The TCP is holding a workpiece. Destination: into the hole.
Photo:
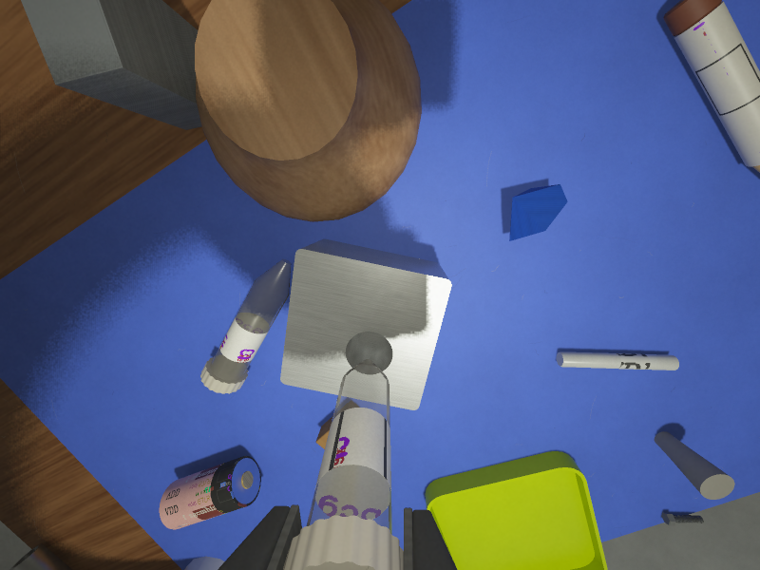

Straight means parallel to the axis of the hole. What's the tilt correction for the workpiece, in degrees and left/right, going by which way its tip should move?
3° right
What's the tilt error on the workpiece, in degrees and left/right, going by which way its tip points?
3° left
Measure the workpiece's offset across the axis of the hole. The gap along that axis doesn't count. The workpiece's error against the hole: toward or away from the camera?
Away
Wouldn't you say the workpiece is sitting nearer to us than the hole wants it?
No
